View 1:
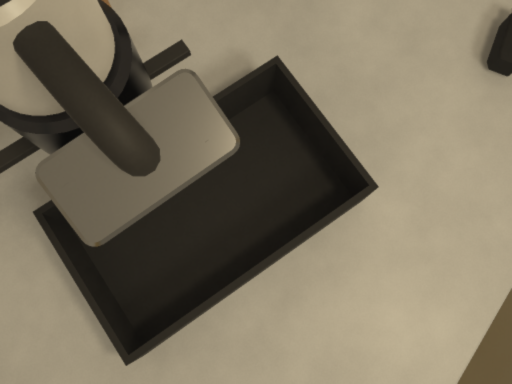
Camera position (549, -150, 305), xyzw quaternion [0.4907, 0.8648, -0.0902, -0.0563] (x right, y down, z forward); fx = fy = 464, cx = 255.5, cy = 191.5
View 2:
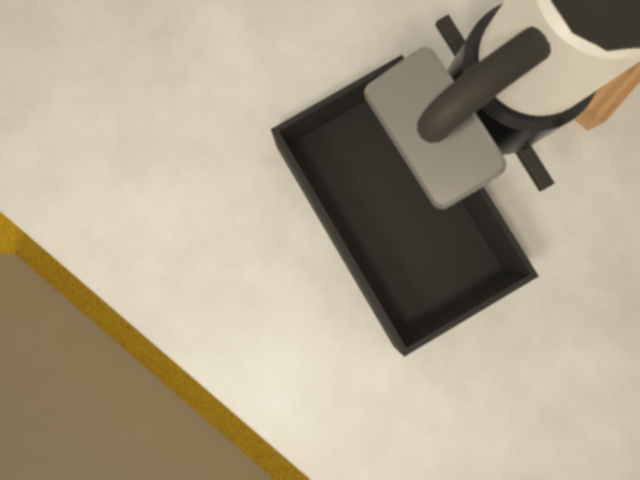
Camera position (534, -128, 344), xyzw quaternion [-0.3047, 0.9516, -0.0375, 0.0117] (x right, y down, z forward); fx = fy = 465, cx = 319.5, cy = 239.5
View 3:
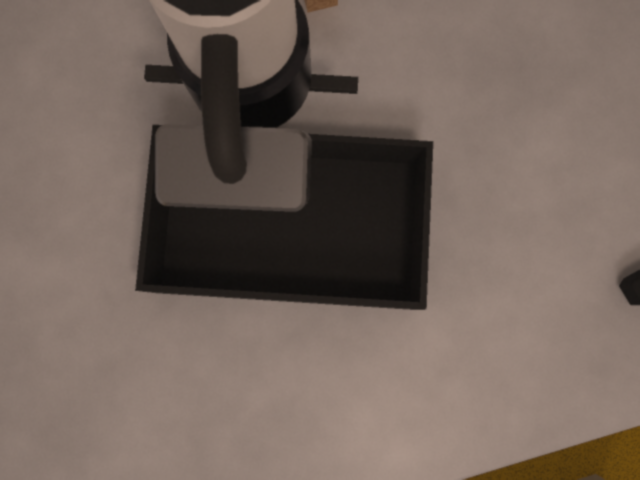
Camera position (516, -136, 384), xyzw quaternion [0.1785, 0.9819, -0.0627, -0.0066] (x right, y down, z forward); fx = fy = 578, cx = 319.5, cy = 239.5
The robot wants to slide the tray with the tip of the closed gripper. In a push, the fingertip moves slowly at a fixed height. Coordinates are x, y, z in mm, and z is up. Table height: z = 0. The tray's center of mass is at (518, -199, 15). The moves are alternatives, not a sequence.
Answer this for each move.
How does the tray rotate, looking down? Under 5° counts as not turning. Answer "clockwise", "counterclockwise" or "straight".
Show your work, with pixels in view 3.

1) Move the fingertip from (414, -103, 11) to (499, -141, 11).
Center of mass: (289, 222)
Path: (493, 305) to (348, 295)
Looking along the push, its line passes 45 mm left of the center of mass.
Pushing on the left turns it clockwise.
Answer: clockwise

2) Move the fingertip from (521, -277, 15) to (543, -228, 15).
Center of mass: (289, 222)
Path: (243, 114) to (236, 194)
Looking along the push, its line passes 35 mm right of the center of mass.
Pushing on the right turns it counterclockwise.
Answer: counterclockwise

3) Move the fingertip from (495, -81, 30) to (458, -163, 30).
Center of mass: (289, 222)
Path: (391, 387) to (398, 238)
Looking along the push, its line passes 69 mm right of the center of mass.
Pushing on the right turns it counterclockwise.
Answer: counterclockwise

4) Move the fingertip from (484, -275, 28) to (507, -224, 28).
Center of mass: (289, 222)
Path: (295, 91) to (289, 176)
Looking along the push, its line passes 1 mm right of the center of mass.
That leaves almost no lever to turn it.
Answer: straight

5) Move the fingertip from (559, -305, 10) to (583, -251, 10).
Center of mass: (289, 222)
Path: (177, 98) to (169, 184)
Looking along the push, its line passes 81 mm right of the center of mass.
Pushing on the right turns it counterclockwise.
Answer: counterclockwise
